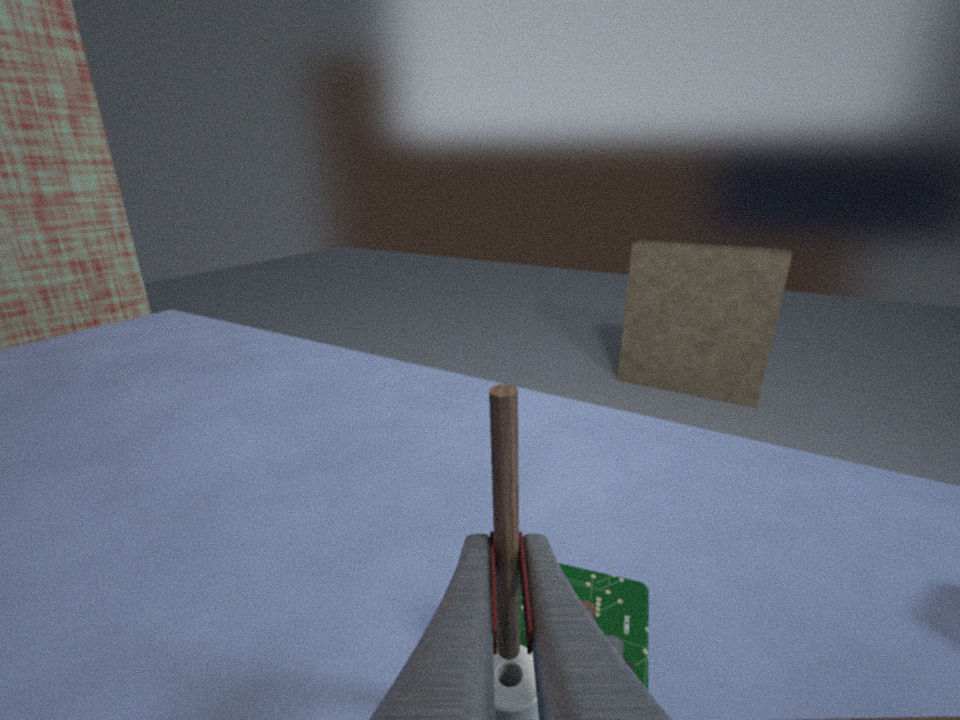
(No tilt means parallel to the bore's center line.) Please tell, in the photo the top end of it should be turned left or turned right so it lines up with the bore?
right
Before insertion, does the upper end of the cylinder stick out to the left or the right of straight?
left
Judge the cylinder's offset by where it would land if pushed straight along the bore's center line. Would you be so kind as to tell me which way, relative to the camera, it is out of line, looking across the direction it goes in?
Away from the camera
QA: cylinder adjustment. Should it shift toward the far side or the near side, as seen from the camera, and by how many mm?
Near side, 1 mm
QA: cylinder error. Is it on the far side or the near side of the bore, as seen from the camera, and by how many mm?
Far side, 1 mm
